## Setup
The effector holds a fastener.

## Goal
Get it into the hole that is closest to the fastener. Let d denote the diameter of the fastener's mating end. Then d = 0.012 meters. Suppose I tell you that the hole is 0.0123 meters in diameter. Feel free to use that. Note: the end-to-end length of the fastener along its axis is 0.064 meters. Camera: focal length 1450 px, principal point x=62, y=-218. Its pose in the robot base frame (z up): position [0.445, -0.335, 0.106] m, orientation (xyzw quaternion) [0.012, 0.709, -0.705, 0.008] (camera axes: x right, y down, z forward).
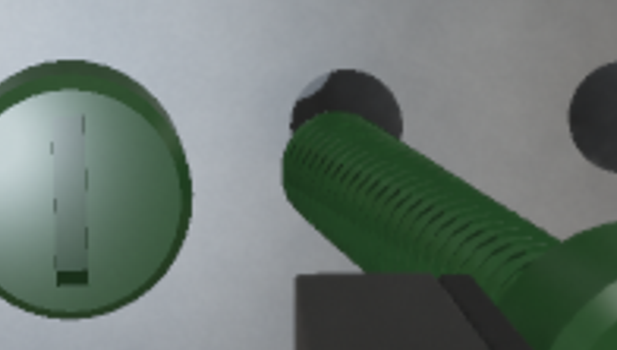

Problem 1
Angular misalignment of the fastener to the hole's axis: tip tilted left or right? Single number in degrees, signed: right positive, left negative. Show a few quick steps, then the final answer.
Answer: Tip at x=334, y=166
30 mm back along its center line: x=460, y=263
If it were straight, that would be at x=406, y=267
The difference has a component of 54.8 px right
At about 12.32 px/mm, that's 54.8 / 12.32 = 4.4 mm
Its rear end leans asin(4.4 / 30) = 8° that way, so its tip points left
Answer: -8
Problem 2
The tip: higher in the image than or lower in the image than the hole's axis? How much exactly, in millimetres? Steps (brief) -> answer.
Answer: Tip at x=334, y=166, hole at x=346, y=125
Gap along the axis ≈ 11.1 mm
Pushed straight in, it lands at x=315, y=139
Its miss has a component of 13.8 px down in the image
Scale that way ≈ 9.16 px/mm
Offset = 13.8 / 9.16 = 1.5 mm
Answer: Lower, 1.5 mm
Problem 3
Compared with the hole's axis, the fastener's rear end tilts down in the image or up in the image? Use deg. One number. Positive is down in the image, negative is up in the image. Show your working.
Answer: Tip at x=334, y=166
30 mm back along its center line: x=460, y=263
If it were straight, that would be at x=406, y=267
The difference has a component of 2.0 px up in the image
At about 12.34 px/mm, that's 2.0 / 12.34 = 0.2 mm
Its rear end leans asin(0.2 / 30) = 0° that way
Answer: 0
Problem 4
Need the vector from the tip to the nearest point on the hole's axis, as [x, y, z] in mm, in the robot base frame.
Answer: [-3.5, 0.0, 1.4]
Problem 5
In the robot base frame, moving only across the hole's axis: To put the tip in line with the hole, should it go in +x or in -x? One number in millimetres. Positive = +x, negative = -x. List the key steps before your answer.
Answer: Move right ≈ 3.4 mm, along [-1.00, 0.00, -0.03]
Move down in the image ≈ -1.5 mm, along [0.03, 0.00, -1.00]
x: 3.4 × -1.0 + -1.5 × 0.03 = -3.4 mm
Answer: -3.4
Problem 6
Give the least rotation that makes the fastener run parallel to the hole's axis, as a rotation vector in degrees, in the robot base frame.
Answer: [0, 0, -9]
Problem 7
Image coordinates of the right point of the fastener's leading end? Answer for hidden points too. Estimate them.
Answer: x=388, y=164
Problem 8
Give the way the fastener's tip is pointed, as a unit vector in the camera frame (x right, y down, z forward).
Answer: [-0.15, 0.00, 0.99]
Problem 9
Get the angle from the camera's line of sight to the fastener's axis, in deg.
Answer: 24 deg
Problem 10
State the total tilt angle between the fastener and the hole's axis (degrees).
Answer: 9 deg
